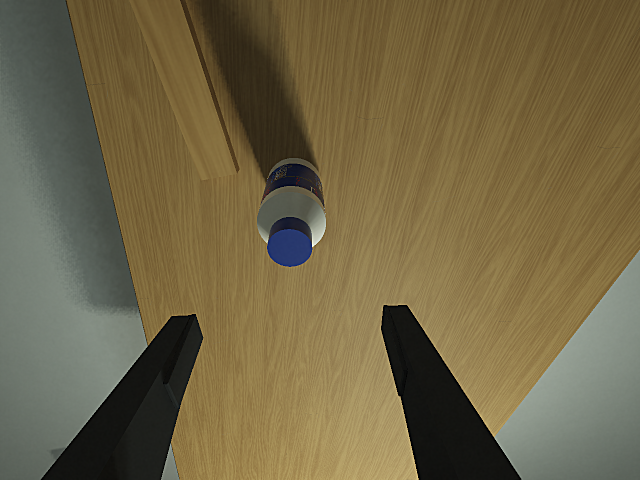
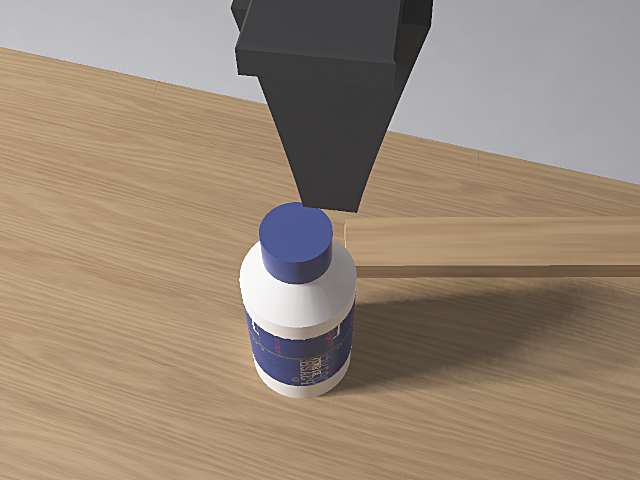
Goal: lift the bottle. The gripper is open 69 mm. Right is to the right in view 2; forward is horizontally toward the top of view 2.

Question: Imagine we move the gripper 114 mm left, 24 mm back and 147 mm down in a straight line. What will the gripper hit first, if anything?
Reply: Nothing
